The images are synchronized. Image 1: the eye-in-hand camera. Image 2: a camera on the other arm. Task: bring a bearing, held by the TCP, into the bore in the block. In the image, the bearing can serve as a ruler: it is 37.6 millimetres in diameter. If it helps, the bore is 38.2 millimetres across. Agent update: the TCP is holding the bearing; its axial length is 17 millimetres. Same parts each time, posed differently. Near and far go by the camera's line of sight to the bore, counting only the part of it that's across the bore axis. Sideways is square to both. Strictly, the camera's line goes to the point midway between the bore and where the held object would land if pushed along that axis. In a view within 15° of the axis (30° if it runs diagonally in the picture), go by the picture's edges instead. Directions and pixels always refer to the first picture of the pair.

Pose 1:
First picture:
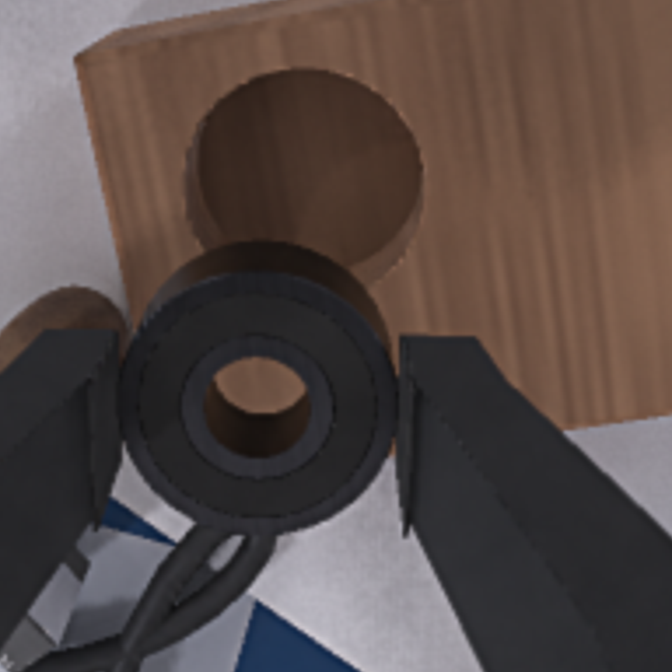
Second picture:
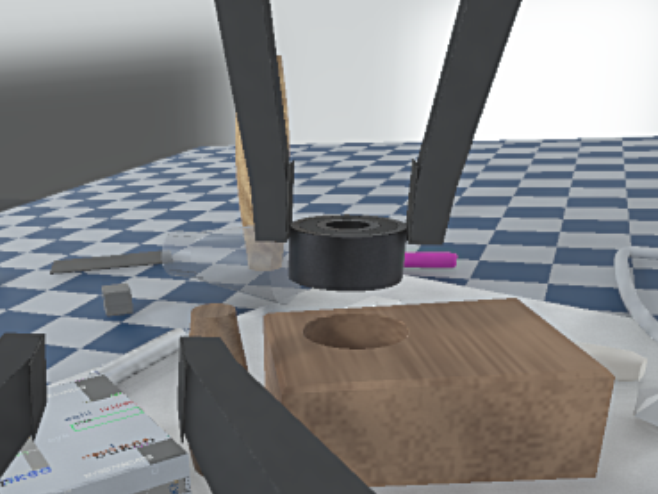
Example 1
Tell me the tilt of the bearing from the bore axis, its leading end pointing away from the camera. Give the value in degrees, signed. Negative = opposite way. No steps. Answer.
2
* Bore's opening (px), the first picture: x=303, y=188
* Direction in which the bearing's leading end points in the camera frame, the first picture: [-0.01, -0.37, 0.93]

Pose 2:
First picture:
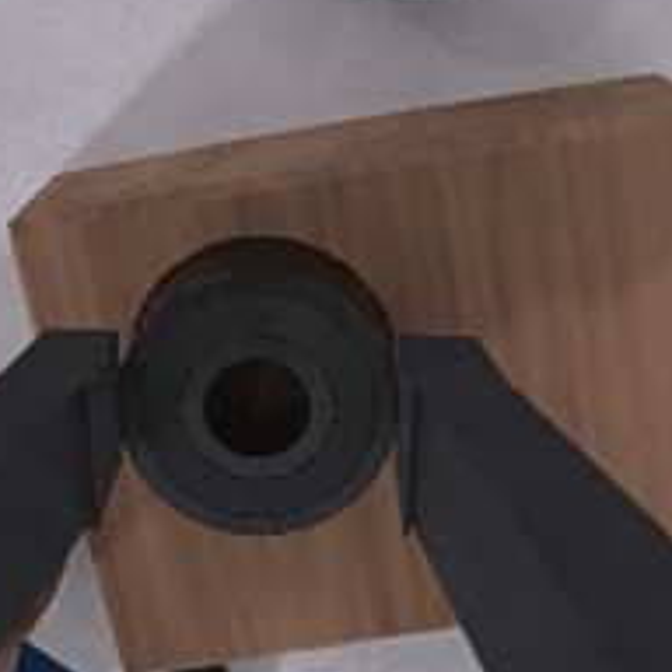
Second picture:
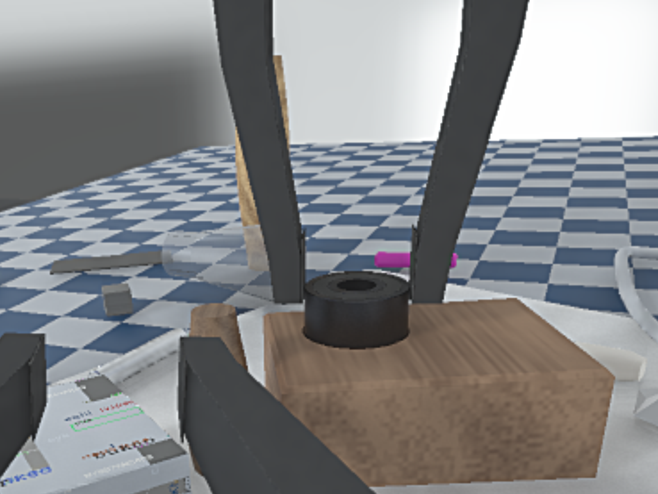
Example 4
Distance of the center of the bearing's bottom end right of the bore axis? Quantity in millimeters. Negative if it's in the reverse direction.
0
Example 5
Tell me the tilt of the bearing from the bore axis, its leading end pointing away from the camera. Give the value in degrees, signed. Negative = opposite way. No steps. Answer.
0
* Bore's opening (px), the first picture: x=262, y=366
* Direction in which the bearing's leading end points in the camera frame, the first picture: [-0.01, -0.37, 0.93]

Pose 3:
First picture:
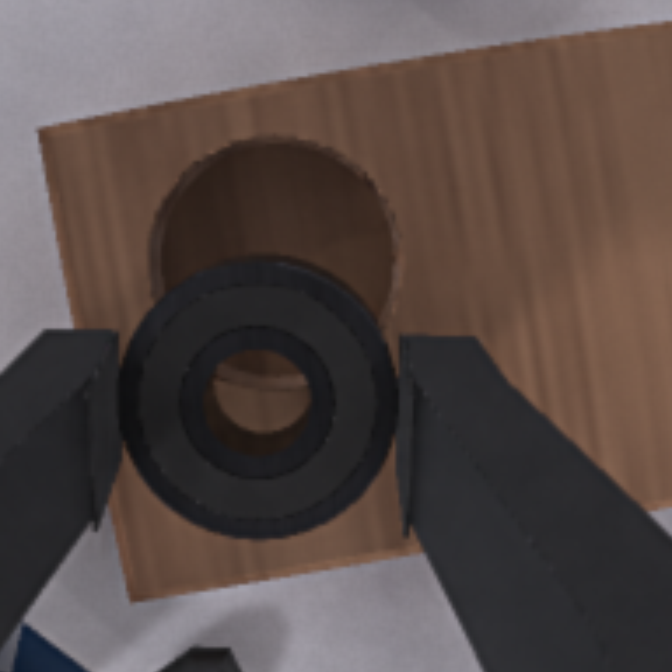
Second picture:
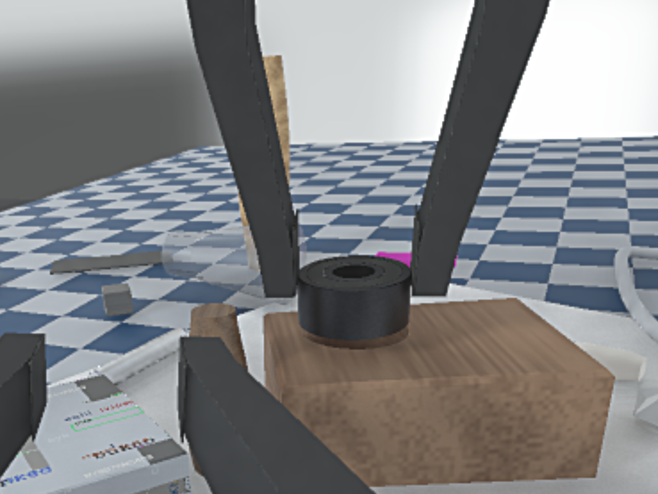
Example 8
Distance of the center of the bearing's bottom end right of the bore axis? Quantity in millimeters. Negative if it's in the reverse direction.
-1
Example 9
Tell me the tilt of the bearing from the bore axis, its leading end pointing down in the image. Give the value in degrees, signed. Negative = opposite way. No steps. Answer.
-2
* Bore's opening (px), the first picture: x=274, y=263
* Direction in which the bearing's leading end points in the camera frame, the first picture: [-0.01, -0.19, 0.98]

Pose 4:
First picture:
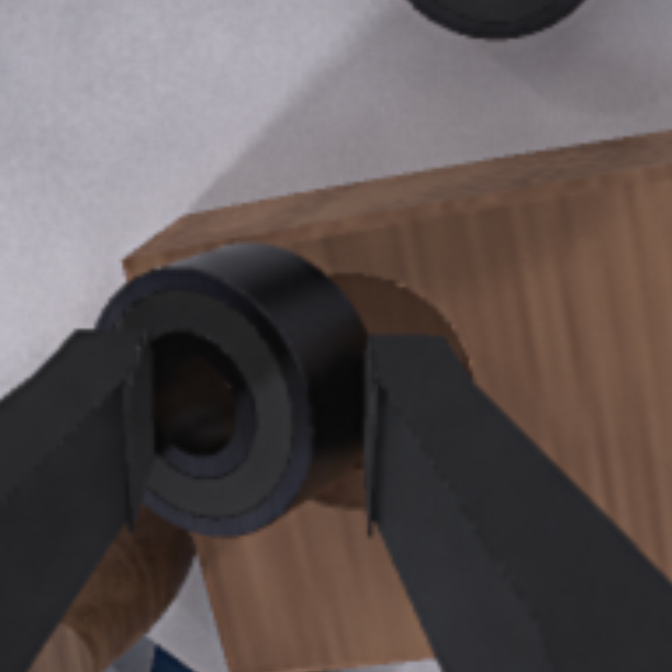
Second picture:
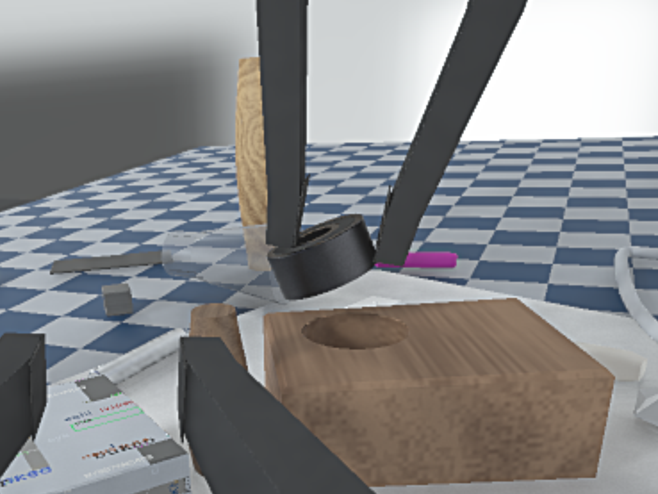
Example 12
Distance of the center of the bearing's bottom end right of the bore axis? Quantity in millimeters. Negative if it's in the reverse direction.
-13
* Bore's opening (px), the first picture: x=352, y=395
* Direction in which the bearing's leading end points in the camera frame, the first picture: [0.51, -0.30, 0.81]

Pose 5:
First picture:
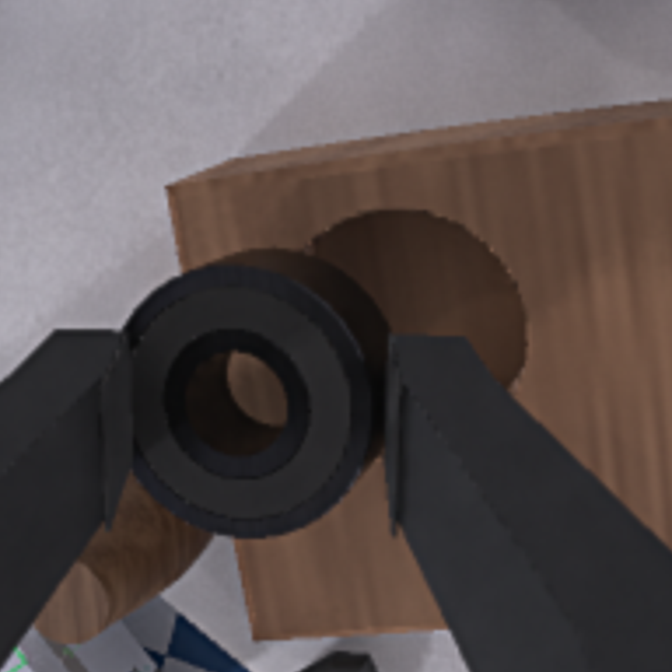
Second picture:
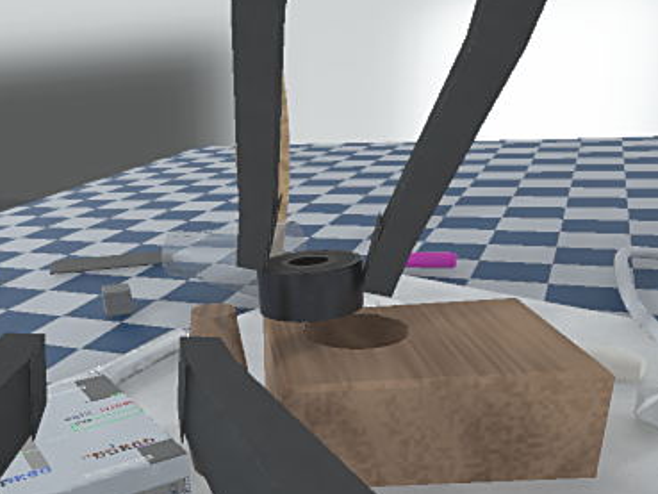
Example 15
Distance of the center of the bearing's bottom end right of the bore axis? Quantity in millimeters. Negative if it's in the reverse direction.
-16
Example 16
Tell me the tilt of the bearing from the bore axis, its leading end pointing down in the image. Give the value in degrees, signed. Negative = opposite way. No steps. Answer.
3
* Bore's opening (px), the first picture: x=398, y=338
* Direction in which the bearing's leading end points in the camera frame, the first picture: [0.25, -0.25, 0.93]

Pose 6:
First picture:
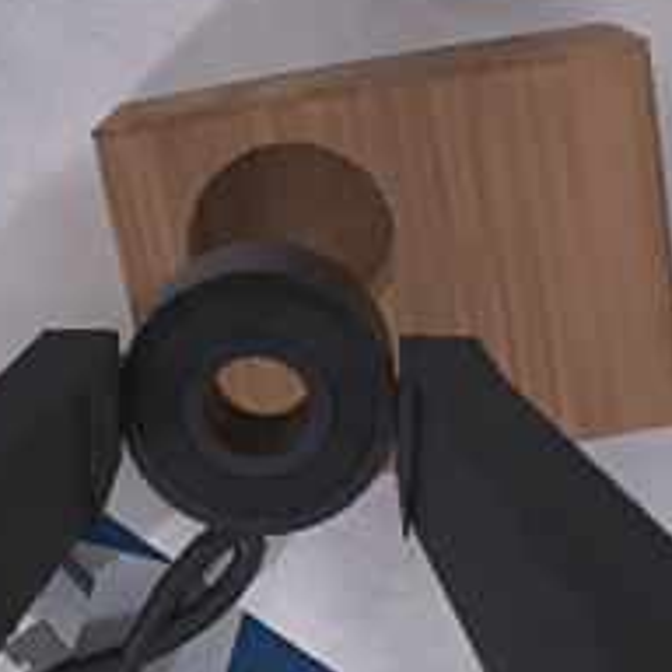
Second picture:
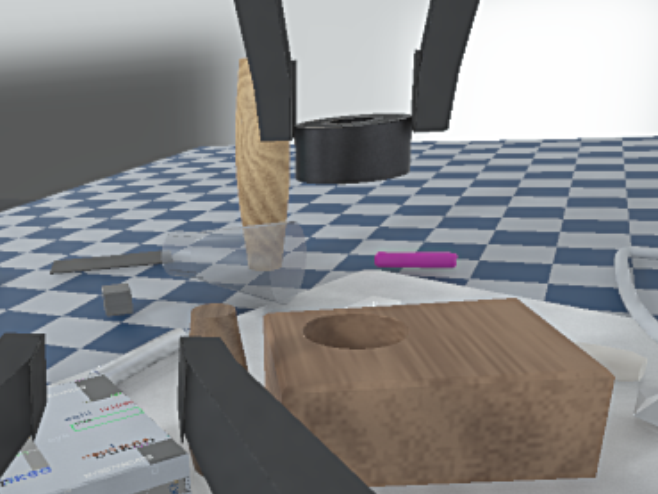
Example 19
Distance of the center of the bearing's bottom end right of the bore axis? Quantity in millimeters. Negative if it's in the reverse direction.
-3
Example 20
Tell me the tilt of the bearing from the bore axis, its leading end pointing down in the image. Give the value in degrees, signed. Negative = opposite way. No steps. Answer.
0
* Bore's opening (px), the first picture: x=292, y=245
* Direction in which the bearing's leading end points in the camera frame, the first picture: [0.01, -0.36, 0.93]
